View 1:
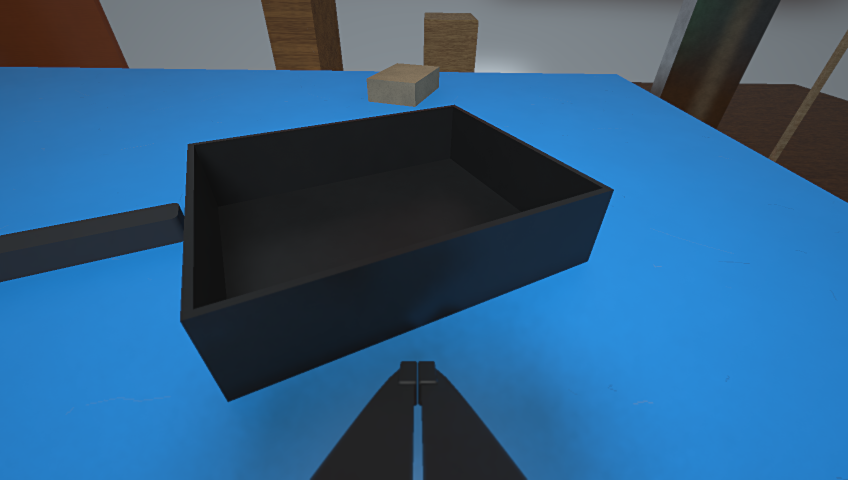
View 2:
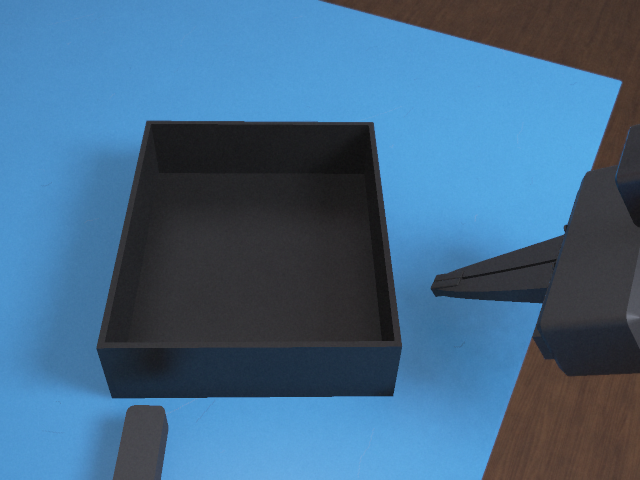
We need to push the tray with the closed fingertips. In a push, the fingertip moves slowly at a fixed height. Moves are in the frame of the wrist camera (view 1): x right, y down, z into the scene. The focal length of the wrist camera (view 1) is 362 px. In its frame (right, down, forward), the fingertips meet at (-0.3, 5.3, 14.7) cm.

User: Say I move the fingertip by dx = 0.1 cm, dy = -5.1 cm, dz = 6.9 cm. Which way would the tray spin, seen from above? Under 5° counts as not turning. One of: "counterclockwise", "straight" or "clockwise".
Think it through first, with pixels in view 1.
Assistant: The push goes from (417, 371) to (422, 243).
In view 1, it goes mostly up.
The center of mass is at (382, 213). Projected to the push's height, it's at (381, 209).
The push's line passes right of the center of mass.
Pushing up, right of the center of mass, turns it counterclockwise.
Answer: counterclockwise

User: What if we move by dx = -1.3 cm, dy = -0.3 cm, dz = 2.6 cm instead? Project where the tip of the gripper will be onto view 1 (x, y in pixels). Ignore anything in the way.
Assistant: (391, 344)

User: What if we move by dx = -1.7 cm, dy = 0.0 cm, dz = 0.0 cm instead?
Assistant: (375, 371)
